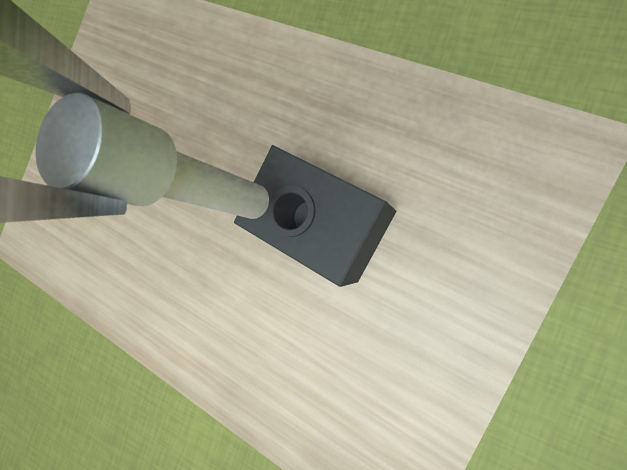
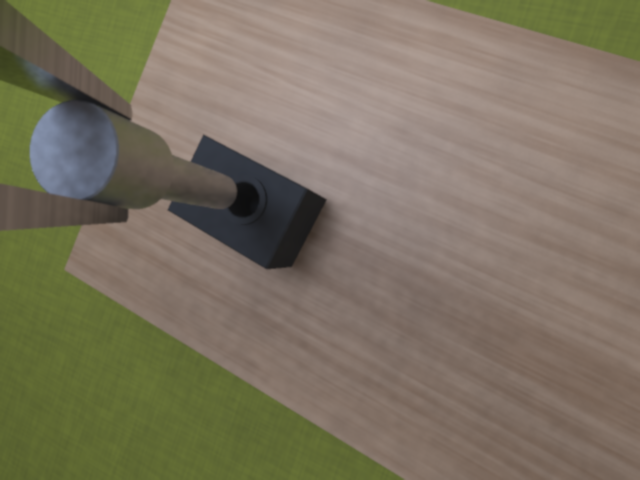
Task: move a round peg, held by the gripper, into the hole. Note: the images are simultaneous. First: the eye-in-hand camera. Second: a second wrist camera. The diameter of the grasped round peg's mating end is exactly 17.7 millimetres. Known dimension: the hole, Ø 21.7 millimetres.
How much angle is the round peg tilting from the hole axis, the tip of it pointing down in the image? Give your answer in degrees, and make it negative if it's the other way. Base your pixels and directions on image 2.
-1
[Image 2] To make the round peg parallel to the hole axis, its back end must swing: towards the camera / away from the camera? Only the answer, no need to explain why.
Away
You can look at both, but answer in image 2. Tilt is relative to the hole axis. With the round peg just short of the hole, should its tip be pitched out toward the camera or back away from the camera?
Out toward the camera
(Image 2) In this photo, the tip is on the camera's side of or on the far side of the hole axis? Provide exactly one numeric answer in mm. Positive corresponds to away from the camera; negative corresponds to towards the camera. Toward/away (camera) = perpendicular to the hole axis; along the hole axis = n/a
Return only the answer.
-4.9
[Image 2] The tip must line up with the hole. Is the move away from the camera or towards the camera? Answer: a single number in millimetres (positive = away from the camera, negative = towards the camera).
4.9
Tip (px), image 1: (253, 201)
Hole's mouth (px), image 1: (289, 211)
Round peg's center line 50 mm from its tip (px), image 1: (182, 178)
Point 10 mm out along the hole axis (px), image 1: (282, 208)
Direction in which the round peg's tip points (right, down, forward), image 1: [0.41, 0.10, 0.91]
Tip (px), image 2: (220, 191)
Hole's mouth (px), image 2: (242, 199)
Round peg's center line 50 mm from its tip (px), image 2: (165, 176)
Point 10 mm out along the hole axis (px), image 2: (234, 197)
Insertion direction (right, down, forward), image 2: [0.26, 0.03, 0.97]
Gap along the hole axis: 35.0 mm
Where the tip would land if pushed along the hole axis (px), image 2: (249, 200)
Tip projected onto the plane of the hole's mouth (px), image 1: (282, 209)
